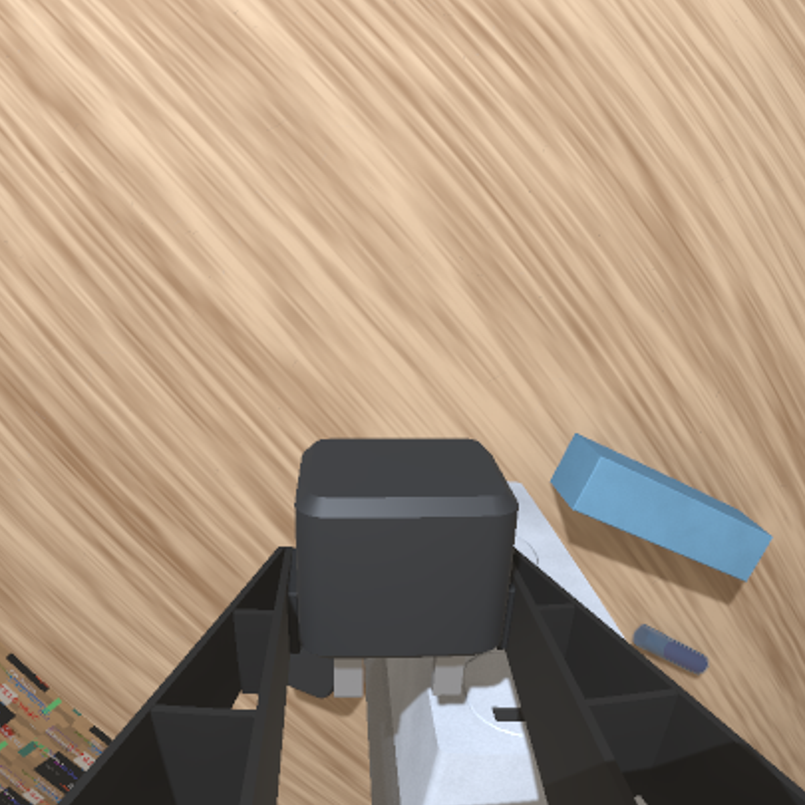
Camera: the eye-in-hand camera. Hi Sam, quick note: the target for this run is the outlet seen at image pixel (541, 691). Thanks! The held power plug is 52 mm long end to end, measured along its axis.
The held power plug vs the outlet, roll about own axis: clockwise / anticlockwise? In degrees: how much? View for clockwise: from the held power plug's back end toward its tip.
0°
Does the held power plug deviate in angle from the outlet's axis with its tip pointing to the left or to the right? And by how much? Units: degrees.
Right, 5°
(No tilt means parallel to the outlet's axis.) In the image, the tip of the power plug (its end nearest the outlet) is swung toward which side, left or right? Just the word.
right
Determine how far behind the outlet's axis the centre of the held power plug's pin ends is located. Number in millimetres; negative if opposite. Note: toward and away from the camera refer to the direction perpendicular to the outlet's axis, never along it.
-15.7
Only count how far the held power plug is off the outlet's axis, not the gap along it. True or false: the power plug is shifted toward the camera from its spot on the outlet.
True
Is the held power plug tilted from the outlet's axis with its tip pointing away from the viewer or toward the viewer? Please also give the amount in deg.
Away, 4°
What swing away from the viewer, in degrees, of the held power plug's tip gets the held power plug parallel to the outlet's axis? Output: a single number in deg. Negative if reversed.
-4
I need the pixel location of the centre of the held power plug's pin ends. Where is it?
(394, 666)
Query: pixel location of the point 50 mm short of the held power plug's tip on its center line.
(402, 473)
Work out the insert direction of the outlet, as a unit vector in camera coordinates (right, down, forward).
[-0.11, 0.96, 0.26]
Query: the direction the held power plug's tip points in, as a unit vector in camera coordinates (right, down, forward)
[0.00, 0.95, 0.31]
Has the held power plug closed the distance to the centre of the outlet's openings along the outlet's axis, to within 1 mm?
No
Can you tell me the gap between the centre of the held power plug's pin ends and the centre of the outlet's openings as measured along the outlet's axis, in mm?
8.6 mm
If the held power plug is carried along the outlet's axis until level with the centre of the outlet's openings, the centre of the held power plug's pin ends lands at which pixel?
(388, 693)
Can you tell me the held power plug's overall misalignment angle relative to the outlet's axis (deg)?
7°
